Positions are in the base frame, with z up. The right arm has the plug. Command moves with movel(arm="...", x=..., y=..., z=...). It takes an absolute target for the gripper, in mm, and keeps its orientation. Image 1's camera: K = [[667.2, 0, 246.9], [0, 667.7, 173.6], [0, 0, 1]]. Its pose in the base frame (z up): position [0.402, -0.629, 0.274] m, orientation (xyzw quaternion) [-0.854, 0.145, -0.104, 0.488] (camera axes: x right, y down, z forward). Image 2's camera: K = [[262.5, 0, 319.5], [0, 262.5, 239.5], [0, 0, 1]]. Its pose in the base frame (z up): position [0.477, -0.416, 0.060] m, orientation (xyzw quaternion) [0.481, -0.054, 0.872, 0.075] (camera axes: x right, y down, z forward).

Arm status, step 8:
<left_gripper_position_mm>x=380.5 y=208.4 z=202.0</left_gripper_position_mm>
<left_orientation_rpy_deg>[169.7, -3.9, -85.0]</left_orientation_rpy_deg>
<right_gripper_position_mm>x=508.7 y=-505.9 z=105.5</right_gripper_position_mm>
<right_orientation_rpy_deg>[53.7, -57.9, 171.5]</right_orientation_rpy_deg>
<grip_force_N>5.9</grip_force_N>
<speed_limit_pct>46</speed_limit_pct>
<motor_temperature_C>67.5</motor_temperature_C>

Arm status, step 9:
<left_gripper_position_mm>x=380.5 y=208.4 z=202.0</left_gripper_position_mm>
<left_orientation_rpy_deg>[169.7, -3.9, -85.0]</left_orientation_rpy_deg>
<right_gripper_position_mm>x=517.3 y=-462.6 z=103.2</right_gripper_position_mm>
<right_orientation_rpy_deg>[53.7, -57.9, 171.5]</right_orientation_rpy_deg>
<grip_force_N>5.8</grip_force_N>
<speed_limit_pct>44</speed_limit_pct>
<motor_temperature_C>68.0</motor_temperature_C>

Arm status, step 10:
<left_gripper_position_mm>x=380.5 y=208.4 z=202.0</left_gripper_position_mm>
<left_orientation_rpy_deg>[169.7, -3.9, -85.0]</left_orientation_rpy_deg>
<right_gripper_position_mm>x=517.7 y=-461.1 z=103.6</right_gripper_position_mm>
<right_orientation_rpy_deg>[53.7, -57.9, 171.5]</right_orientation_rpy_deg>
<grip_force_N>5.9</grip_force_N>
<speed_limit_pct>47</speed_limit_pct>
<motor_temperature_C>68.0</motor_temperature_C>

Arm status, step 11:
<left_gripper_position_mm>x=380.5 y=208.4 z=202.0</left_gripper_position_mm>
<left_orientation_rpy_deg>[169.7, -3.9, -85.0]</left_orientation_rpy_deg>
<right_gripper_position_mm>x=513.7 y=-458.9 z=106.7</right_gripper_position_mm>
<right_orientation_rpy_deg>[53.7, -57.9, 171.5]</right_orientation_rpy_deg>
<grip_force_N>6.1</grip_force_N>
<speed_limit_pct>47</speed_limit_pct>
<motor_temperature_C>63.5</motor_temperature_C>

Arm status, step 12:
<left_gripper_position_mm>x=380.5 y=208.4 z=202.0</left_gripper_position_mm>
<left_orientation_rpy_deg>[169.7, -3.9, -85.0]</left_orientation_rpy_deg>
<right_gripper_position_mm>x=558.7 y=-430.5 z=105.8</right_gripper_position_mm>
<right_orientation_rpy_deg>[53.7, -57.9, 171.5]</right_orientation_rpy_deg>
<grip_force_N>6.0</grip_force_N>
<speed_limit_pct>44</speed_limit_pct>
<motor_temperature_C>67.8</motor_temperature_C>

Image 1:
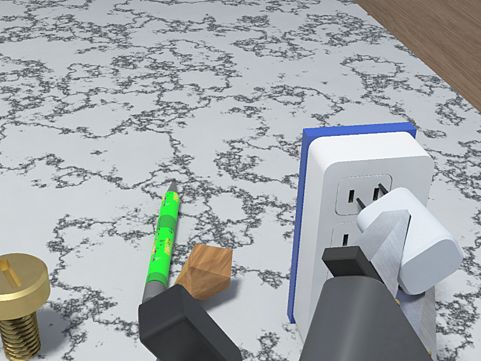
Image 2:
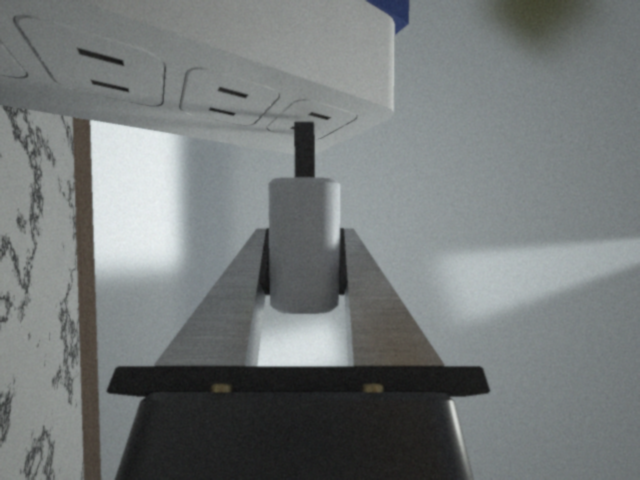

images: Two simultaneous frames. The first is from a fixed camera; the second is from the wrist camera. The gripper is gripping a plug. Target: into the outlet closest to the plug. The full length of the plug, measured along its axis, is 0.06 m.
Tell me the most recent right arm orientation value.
[53.7, -57.9, 171.5]
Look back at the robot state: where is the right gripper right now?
x=558.7 y=-430.5 z=105.8
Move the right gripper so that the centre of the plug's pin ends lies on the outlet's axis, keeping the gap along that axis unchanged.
movel(arm="right", x=555.5, y=-430.0, z=105.6)
